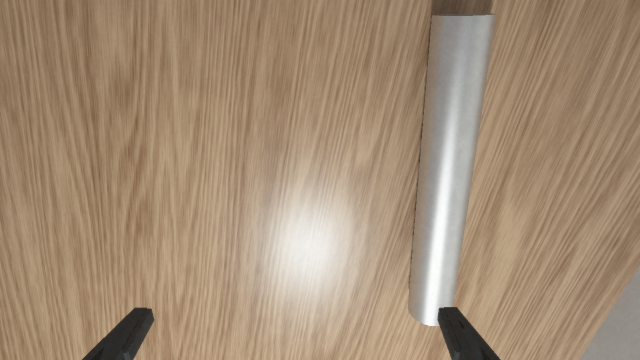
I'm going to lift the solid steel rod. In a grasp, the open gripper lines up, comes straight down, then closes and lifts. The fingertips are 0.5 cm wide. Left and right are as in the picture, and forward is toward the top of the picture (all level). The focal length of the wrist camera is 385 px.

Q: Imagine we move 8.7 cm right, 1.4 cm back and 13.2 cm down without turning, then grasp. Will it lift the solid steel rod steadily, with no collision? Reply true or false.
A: true

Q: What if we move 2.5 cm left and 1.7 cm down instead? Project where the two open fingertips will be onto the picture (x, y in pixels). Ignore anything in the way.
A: (104, 279) and (357, 279)

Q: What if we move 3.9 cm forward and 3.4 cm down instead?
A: (171, 164) and (426, 162)

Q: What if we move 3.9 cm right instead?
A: (272, 314) and (558, 313)

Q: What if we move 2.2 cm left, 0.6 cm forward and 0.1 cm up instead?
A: (80, 300) and (371, 300)
